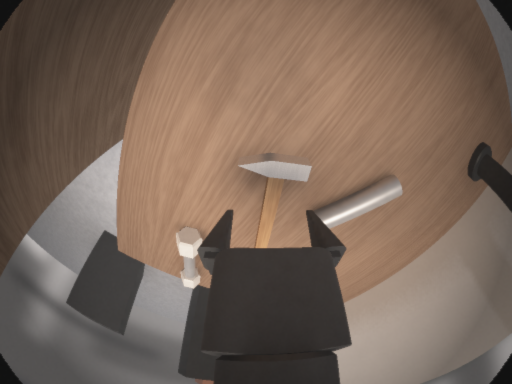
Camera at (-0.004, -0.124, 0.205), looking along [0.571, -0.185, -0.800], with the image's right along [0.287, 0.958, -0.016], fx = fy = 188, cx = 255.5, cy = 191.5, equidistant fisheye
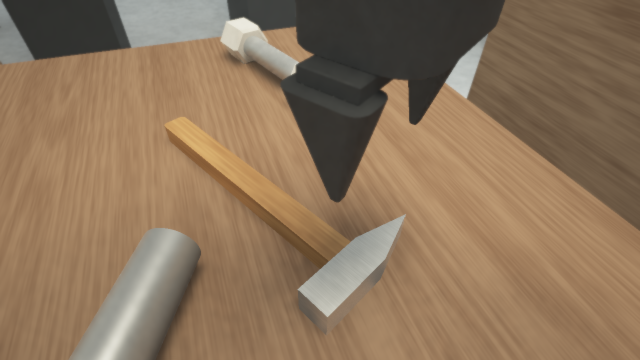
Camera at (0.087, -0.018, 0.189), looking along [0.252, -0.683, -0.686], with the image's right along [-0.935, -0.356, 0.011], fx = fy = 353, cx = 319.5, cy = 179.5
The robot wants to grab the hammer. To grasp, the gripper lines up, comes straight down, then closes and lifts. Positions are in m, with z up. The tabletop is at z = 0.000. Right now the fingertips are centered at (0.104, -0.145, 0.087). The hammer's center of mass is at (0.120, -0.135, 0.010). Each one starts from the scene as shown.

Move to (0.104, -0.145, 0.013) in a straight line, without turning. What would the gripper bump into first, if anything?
The hammer

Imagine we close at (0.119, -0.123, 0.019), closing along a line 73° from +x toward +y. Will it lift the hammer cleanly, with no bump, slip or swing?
No

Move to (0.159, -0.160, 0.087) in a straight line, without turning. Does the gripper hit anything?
No

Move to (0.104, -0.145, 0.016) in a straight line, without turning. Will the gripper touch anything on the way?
Yes.

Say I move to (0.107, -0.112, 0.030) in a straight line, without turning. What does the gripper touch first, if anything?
Nothing

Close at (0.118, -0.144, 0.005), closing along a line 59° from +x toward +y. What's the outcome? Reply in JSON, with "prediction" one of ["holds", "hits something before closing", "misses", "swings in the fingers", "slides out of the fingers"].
{"prediction": "holds"}

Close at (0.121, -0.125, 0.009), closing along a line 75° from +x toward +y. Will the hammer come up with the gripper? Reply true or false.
true

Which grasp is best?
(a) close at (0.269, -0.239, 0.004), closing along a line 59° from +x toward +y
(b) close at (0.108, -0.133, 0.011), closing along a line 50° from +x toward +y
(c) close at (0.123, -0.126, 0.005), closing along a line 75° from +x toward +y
(c)

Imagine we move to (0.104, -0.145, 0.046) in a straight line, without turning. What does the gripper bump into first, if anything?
Nothing
